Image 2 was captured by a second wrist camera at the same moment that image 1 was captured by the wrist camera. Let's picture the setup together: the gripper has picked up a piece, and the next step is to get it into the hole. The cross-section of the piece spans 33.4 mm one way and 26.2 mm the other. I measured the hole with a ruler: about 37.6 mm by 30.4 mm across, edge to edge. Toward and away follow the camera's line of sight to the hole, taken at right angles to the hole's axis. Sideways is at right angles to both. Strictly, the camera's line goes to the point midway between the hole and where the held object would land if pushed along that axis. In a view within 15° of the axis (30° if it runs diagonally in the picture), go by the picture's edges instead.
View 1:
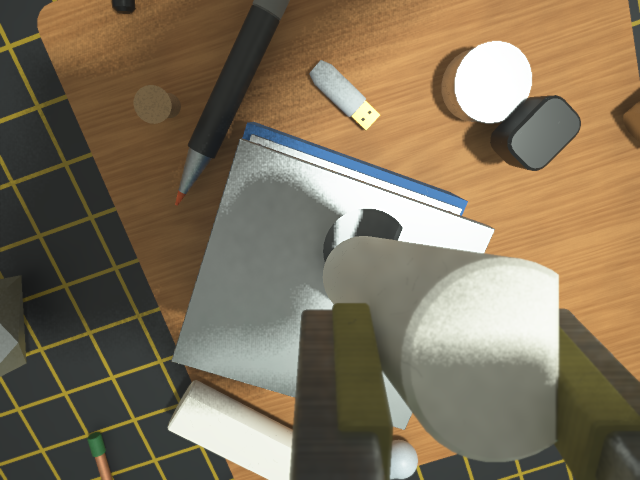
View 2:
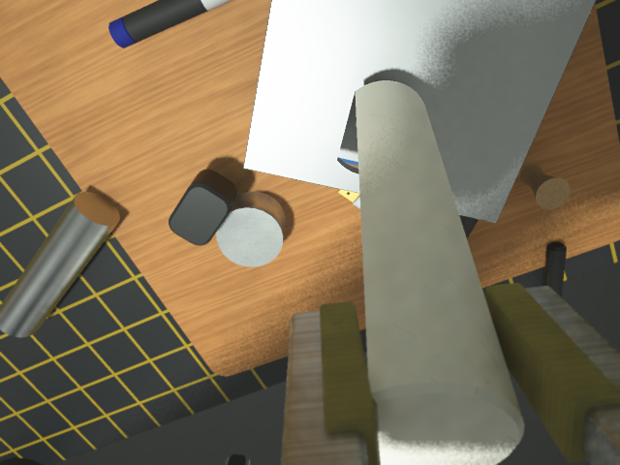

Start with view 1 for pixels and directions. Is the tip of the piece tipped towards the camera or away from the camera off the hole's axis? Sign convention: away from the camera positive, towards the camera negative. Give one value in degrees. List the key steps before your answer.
Tip at (362, 275)
50 mm back along its center line: (391, 293)
If it were straight, that would be at (380, 326)
The difference has a component of 25.4 px towards the camera
At about 2.94 px/mm, that's 25.4 / 2.94 = 8.6 mm
Its rear end leans asin(8.6 / 50) = 10° that way, so its tip points away from the camera
Answer: +10
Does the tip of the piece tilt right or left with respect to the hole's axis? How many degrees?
8 deg left
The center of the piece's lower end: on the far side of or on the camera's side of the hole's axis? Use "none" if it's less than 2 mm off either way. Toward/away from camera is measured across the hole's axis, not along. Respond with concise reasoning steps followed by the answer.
View 1: tip at (362, 275), hole at (366, 250)
View 2: tip at (382, 121), hole at (372, 132)
Let g be the gap along the axis, d the offset away from view 1's camera, and s the offset to the right in view 1
s ≈ -5.5 mm
In view 1 it looks 8.9 mm out along the axis: 0.3 g + 0.95 d + 0.04 s = 8.9
In view 2 it looks -2.5 mm out along the axis: 0.28 g - 0.96 d + 0.09 s = -2.5
Solving: g = 12.4 mm, d = 5.7 mm
Answer: far side
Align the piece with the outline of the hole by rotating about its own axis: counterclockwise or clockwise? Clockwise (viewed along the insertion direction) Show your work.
Across its tip, its midline runs from (361, 238) to (362, 312)
Matched to the hole, that would run from (374, 240) to (350, 310)
So it's rolled about 20° counterclockwise
Answer: clockwise
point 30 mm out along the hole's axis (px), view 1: (375, 272)
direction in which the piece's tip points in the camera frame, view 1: [-0.09, -0.04, 0.99]
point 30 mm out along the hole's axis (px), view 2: (381, 154)
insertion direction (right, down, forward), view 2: [0.02, -0.45, 0.89]
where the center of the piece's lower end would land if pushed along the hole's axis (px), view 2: (378, 114)
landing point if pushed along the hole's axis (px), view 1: (359, 266)
